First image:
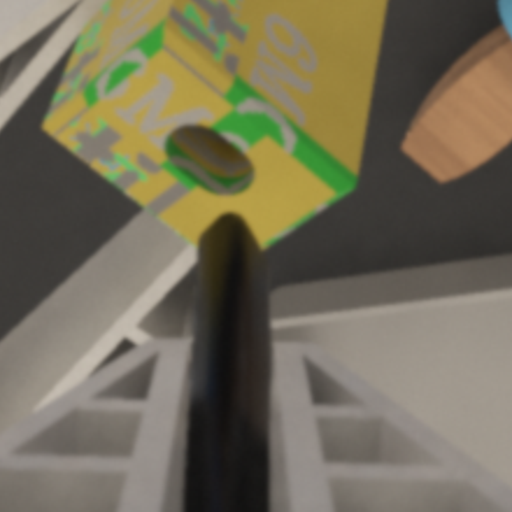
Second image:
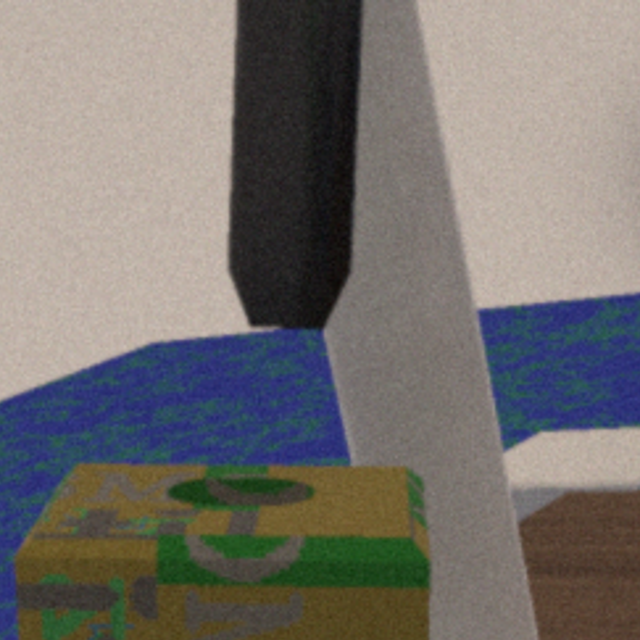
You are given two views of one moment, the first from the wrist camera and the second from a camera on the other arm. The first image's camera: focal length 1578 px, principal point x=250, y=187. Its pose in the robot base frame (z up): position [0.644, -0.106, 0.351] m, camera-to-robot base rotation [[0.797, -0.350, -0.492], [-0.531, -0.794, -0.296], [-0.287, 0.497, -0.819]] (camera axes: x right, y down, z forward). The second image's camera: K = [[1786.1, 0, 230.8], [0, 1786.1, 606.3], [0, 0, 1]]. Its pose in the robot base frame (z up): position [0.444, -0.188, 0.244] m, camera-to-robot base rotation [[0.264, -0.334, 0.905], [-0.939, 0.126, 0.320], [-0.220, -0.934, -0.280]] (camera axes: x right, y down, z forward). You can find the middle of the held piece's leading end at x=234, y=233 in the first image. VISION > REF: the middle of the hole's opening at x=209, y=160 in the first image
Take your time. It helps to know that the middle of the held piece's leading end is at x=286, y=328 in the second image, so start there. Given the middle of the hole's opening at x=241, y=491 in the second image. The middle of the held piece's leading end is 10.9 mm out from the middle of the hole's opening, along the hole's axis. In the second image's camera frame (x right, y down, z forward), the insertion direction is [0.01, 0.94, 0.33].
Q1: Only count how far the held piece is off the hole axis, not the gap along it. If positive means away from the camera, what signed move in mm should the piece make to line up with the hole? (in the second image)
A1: -3 mm
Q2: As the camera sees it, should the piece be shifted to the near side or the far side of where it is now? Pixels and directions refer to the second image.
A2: the near side
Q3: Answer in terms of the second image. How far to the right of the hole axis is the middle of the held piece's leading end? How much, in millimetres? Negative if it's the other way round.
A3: 3
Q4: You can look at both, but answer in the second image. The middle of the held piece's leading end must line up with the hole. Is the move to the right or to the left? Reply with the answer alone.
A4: Left
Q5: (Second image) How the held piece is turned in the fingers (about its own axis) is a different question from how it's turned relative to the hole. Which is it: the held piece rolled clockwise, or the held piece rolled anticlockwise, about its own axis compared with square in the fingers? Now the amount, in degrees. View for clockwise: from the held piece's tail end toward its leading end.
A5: 26.1° anticlockwise
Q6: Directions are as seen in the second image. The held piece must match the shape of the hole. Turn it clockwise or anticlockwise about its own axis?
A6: Anticlockwise
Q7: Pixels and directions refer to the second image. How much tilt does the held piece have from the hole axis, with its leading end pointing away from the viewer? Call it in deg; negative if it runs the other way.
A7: -10.4
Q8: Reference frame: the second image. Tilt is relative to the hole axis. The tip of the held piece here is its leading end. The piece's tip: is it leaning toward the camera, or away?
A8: toward
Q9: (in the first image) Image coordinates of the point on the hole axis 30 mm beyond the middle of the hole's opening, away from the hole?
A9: x=150, y=374
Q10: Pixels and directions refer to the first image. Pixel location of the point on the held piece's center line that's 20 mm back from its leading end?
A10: x=230, y=369
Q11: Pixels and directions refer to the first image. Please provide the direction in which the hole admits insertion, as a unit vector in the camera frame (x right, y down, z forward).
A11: [0.16, -0.65, 0.74]
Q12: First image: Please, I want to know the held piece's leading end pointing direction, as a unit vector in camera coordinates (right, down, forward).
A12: [0.01, -0.57, 0.82]
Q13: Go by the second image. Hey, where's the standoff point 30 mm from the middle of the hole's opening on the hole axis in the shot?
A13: x=236, y=45
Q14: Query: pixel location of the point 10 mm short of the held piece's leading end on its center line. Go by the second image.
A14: x=292, y=182
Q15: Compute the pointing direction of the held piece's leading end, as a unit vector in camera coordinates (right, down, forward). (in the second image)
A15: [-0.03, 0.99, 0.16]
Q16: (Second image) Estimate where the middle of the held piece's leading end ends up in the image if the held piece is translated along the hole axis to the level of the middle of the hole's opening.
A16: x=286, y=479
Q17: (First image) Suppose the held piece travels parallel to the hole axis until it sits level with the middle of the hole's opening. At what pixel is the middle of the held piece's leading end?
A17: x=252, y=162
